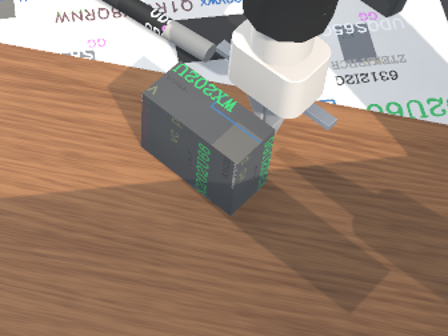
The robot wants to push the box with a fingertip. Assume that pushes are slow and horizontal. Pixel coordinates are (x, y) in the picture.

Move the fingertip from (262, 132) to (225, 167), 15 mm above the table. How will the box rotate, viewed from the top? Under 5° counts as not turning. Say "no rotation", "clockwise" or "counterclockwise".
clockwise
